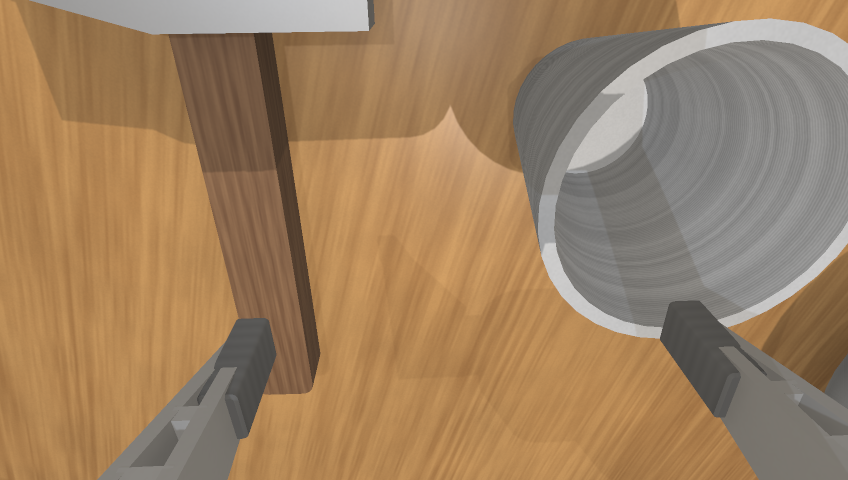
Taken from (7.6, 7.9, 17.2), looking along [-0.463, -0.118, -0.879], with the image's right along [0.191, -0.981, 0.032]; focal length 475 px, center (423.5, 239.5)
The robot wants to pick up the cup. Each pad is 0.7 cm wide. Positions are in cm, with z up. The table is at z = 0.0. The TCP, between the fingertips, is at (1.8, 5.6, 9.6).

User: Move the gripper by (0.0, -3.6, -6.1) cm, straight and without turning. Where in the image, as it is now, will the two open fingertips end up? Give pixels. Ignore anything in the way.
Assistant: (432, 226) and (675, 217)

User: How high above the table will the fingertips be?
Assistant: 3.5 cm

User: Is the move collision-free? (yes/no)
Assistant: no
